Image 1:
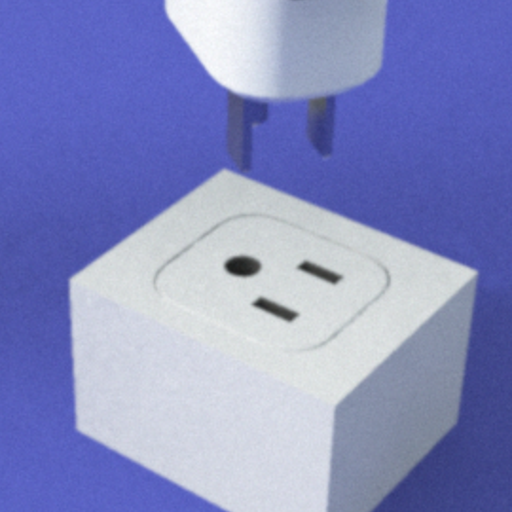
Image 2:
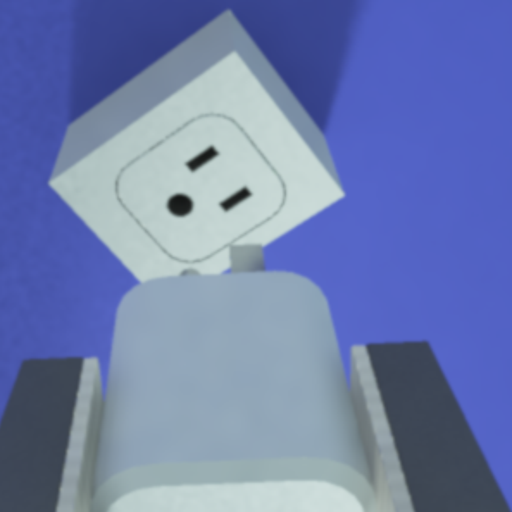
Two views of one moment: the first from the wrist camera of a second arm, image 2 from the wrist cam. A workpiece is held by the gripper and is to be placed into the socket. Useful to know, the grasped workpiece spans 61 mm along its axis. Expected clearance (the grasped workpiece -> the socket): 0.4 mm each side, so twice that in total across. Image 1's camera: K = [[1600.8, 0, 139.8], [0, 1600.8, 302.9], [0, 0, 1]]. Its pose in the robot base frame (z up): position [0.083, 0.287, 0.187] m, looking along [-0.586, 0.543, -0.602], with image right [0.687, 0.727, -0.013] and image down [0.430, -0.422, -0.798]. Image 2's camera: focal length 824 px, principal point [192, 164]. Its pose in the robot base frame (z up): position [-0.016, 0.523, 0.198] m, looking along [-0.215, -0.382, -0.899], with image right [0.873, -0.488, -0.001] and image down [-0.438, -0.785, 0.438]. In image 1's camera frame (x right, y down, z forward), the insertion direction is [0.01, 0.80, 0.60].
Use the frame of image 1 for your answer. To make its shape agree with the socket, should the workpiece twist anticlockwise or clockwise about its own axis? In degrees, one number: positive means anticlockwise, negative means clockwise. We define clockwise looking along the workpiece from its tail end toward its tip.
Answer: 34
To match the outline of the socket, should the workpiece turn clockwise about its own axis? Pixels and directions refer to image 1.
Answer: no
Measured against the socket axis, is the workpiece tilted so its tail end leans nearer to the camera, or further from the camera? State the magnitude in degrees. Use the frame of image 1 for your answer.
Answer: 0 degrees
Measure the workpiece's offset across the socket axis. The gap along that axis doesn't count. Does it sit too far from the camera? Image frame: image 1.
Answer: No.
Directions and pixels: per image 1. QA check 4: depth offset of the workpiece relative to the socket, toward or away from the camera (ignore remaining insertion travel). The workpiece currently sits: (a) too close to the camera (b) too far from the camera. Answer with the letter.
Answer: a
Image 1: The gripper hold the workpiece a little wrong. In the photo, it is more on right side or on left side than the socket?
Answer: Left side
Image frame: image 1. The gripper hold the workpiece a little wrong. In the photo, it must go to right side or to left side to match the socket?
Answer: Right side
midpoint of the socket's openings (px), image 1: [272, 279]
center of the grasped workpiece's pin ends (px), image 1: [266, 138]
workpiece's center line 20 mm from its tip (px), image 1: [271, 17]
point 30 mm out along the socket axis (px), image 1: [279, 119]
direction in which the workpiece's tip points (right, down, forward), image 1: [0.01, 0.80, 0.60]
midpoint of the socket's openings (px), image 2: [200, 191]
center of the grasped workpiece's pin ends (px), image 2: [220, 275]
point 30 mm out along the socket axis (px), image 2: [202, 264]
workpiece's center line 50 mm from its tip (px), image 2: [230, 473]
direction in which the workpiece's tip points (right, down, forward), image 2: [0.00, -0.44, 0.90]
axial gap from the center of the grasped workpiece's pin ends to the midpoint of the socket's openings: 29.3 mm
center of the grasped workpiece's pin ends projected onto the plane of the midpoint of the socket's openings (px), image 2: [216, 203]
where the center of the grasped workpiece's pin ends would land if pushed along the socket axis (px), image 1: [260, 294]
